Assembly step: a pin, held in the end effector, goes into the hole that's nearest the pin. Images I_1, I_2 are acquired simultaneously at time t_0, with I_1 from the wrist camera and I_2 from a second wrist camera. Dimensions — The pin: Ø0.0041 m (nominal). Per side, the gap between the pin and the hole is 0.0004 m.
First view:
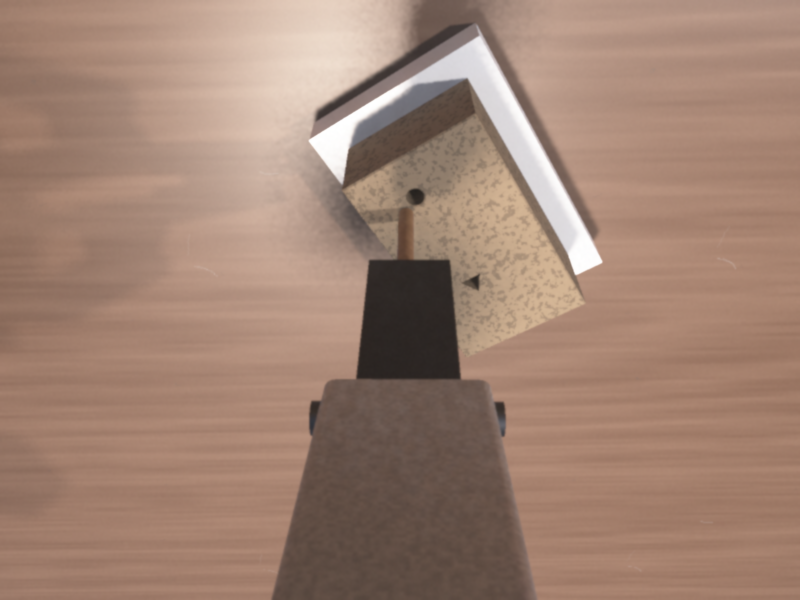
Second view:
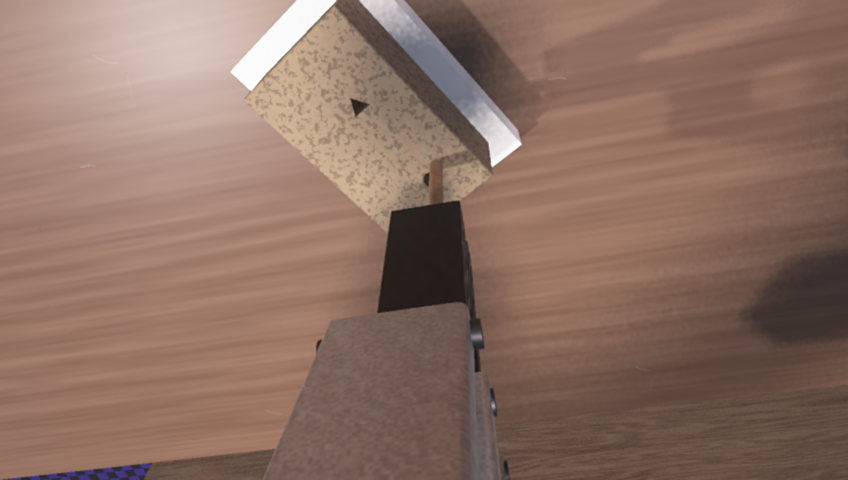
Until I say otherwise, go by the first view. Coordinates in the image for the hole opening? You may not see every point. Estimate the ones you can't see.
(415, 197)
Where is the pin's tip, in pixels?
(406, 214)
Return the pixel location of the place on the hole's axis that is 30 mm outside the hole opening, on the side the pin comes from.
(417, 258)
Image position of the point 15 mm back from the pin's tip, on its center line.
(405, 241)
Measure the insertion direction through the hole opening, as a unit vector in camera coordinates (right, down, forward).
[0.00, -0.59, 0.81]
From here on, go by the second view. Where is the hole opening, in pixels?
(431, 179)
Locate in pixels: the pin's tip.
(436, 165)
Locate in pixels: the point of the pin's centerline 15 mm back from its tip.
(436, 188)
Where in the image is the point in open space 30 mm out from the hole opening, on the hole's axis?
(428, 228)
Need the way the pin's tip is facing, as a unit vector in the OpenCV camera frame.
[0.02, -0.56, 0.83]
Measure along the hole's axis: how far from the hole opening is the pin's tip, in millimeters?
0.2 mm
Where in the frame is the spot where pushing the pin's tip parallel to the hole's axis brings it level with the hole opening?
(436, 165)
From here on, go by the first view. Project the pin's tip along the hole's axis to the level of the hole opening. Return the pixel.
(406, 213)
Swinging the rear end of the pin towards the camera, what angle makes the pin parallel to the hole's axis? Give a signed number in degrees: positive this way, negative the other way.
-2
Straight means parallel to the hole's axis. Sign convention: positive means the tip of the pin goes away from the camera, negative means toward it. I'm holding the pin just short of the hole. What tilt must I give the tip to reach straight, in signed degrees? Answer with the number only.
-2
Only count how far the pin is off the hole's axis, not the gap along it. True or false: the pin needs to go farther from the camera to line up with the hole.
False
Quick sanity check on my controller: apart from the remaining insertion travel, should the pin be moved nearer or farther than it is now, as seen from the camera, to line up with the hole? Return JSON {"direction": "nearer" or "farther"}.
{"direction": "nearer"}
